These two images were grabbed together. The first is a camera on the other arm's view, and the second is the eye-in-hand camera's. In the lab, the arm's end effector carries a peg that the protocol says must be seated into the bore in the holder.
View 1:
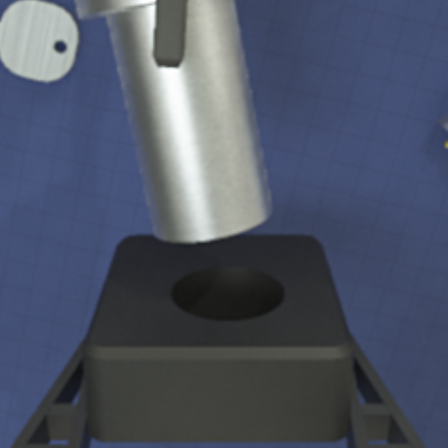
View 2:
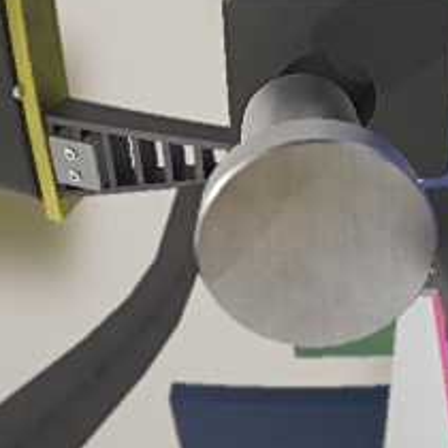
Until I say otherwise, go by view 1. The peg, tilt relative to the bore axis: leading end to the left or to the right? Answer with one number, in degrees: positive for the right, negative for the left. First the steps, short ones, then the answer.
Leading end at (213, 219)
30 mm back along its center line: (183, 72)
If it were straight, that would be at (212, 71)
The difference has a component of 29.6 px to the left
At about 5.25 px/mm, that's 29.6 / 5.25 = 5.6 mm
Its back end leans asin(5.6 / 30) = 11° that way, so its leading end points to the right
Answer: 11

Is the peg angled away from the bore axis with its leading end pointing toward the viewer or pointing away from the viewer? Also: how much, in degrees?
toward, 5°

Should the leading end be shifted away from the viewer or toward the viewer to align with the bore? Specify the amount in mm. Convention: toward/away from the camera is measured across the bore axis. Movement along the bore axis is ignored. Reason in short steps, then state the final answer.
View 1: leading end at (213, 219), bore at (227, 291)
View 2: leading end at (300, 128), bore at (324, 100)
Let g be the gap along the axis, d the offset away from view 1's camera, and s the offset to the right in view 1
s ≈ -3.0 mm
In view 1 it looks 14.2 mm out along the axis: 0.88 g + 0.47 d + 0.01 s = 14.2
In view 2 it looks -4.8 mm across the axis (right is positive): 1.0 d + 0.04 s = -4.8
Solving: g = 18.7 mm, d = -4.7 mm
Answer: away, 4.7 mm

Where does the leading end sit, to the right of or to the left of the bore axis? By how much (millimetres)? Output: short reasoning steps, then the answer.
Leading end at (213, 219), bore at (227, 291)
Gap along the axis ≈ 18.5 mm
Pushed straight in, it lands at (213, 302)
Its miss has a component of 14.2 px to the left
Scale that way ≈ 4.74 px/mm
Offset = 14.2 / 4.74 = 3.0 mm
Answer: left, 3.0 mm

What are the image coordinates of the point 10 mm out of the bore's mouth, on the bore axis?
(227, 248)

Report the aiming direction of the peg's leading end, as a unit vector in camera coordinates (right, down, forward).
[0.19, 0.96, 0.19]

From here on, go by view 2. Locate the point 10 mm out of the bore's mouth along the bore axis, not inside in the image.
(323, 121)

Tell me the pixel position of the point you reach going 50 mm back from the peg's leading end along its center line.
(316, 243)

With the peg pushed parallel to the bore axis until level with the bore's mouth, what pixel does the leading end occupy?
(303, 88)

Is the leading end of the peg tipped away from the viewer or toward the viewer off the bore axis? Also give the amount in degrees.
away, 11°
